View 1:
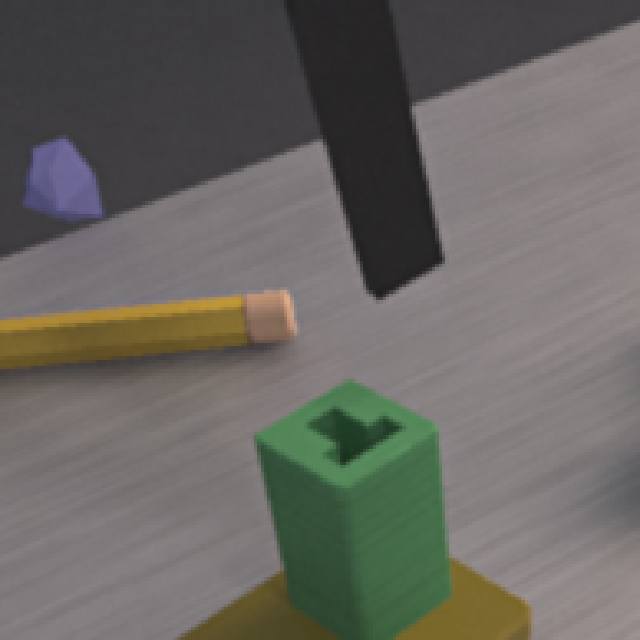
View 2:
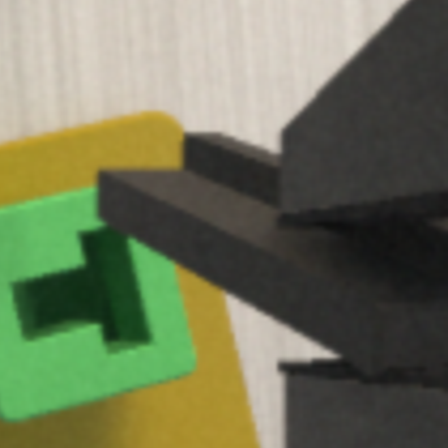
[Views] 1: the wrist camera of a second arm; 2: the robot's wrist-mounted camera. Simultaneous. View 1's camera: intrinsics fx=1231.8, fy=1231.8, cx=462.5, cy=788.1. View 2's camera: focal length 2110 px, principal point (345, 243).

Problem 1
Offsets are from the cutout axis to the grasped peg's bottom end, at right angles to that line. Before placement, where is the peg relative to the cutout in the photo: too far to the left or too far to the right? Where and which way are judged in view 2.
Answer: It's too far to the right.
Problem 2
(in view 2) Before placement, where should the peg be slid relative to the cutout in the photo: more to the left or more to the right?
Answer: It should be slid more to the left.
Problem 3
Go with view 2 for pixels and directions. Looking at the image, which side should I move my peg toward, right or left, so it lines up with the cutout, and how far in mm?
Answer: Left, 2.2 mm
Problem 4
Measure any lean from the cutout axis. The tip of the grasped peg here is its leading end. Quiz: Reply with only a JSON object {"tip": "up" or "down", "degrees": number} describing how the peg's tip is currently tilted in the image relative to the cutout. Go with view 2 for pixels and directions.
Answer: {"tip": "up", "degrees": 10}
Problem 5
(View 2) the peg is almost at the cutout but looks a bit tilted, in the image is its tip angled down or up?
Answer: its tip is angled up.
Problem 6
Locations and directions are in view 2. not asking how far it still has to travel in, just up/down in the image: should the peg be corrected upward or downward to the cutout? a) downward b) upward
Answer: a
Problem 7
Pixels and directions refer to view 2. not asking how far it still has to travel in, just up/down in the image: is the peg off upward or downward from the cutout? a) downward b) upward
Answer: b
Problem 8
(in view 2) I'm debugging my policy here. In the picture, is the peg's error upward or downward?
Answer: Upward
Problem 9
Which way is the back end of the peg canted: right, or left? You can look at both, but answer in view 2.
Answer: It's canted right.
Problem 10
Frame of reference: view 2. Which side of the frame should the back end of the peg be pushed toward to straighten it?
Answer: Left
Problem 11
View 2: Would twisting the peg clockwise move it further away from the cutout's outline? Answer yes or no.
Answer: Yes
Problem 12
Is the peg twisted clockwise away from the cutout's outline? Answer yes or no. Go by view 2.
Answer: Yes
